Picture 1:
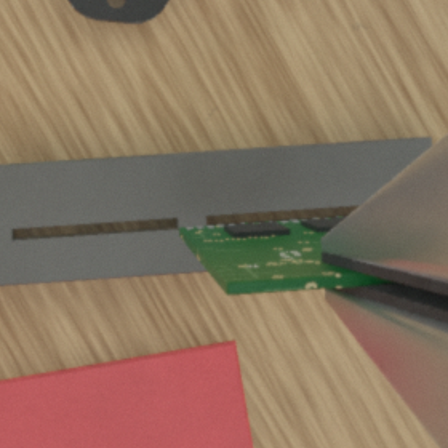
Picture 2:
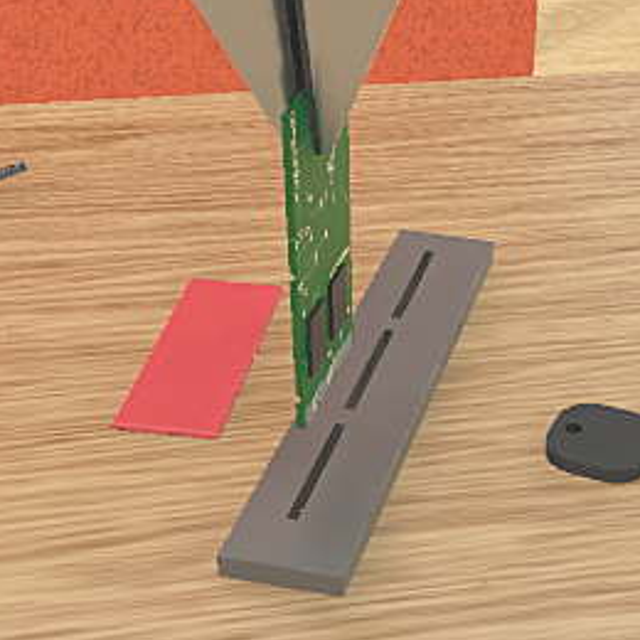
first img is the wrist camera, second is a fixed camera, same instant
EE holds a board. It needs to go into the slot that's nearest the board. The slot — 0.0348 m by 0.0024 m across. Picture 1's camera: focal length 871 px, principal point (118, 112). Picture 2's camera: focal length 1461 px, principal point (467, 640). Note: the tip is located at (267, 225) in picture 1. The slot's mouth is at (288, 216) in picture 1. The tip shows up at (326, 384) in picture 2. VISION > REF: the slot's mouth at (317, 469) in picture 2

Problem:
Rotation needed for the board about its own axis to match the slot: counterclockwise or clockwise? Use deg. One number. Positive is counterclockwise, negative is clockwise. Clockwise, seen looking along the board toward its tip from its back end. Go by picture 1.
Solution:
0
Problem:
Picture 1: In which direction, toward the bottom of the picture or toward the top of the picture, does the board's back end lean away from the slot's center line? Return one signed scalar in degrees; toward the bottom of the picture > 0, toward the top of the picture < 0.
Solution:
0
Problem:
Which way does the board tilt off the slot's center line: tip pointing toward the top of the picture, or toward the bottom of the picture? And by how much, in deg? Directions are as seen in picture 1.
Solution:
0 degrees
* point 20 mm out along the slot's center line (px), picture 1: (311, 226)
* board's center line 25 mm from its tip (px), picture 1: (296, 241)
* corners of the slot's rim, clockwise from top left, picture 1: (205, 215), (370, 204), (371, 216), (206, 227)
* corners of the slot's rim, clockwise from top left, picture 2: (335, 423), (346, 424), (297, 520), (285, 518)
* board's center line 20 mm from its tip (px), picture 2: (323, 295)
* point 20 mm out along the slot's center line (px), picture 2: (313, 386)
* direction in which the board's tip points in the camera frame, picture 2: [-0.04, 0.74, 0.67]
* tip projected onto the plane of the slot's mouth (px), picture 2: (328, 449)
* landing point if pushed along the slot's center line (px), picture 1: (252, 217)
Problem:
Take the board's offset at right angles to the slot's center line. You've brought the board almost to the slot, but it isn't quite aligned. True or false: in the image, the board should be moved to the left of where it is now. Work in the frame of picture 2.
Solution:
True
